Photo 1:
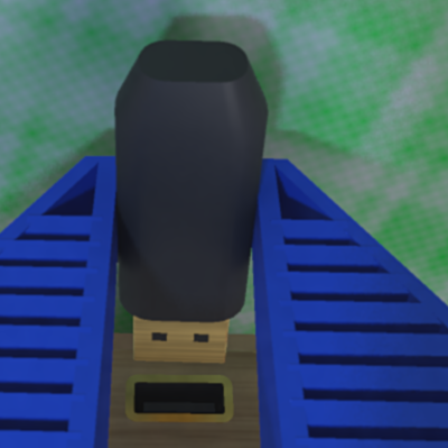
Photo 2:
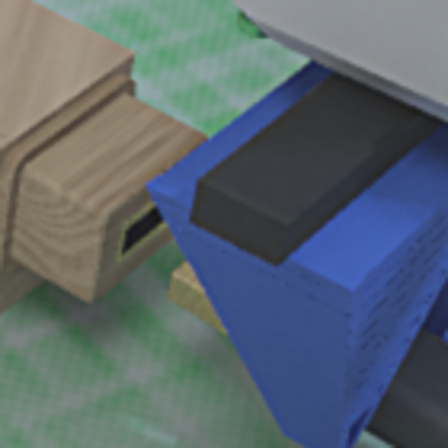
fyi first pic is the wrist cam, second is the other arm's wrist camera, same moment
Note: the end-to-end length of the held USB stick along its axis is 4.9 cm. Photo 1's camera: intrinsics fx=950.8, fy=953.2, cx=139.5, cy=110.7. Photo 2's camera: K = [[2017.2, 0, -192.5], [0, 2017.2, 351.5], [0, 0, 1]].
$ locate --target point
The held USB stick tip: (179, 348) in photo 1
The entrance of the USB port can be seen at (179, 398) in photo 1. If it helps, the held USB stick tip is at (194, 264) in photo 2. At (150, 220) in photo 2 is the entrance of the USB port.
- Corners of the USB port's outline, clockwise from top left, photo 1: (134, 382), (223, 382), (225, 414), (133, 413)
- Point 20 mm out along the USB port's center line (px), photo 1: (182, 311)
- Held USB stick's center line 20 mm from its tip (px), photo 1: (183, 250)
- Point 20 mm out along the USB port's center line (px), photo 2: (284, 293)
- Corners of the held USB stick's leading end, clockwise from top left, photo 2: (171, 272), (224, 229), (217, 256), (164, 299)
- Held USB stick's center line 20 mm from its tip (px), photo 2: (329, 342)
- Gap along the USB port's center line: 7.3 mm
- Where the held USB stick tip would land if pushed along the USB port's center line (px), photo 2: (147, 238)
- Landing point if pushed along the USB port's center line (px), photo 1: (178, 377)

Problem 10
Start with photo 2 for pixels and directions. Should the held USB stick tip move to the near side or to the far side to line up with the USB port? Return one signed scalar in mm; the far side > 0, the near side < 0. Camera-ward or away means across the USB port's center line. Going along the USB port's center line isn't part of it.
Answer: -2.2

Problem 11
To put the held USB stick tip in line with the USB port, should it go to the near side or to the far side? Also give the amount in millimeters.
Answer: 2.2 mm to the near side

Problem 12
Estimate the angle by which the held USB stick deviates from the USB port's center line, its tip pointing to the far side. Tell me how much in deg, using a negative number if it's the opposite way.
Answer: 0

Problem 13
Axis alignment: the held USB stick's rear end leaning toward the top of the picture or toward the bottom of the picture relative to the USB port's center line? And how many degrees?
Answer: 1° down

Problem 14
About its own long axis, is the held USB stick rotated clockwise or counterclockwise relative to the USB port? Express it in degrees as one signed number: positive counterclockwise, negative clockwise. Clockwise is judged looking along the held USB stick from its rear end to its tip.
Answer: -1

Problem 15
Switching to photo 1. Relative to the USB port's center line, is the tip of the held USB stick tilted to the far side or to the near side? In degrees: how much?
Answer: 1° to the near side

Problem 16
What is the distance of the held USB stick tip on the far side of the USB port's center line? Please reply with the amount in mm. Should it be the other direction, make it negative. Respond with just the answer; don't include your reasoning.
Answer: 3.1

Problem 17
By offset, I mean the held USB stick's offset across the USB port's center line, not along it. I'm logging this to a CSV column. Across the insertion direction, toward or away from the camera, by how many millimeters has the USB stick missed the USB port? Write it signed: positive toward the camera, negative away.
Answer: -3.1

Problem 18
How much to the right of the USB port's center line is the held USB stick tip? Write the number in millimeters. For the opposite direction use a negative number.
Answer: -0.3
